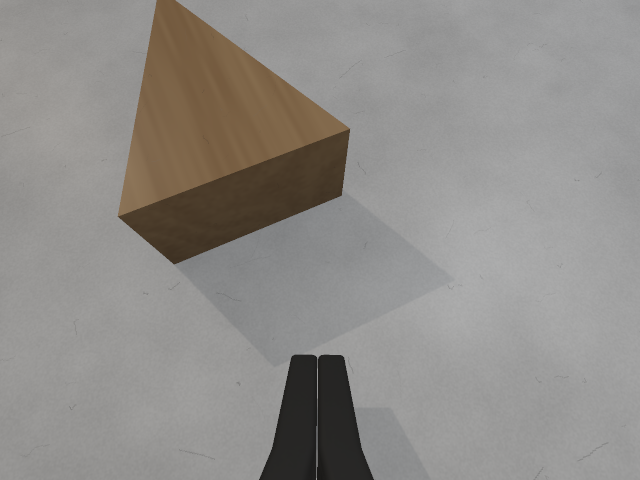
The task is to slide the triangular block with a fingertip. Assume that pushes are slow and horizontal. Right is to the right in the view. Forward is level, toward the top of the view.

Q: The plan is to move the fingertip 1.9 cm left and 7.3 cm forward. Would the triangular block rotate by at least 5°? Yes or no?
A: Yes
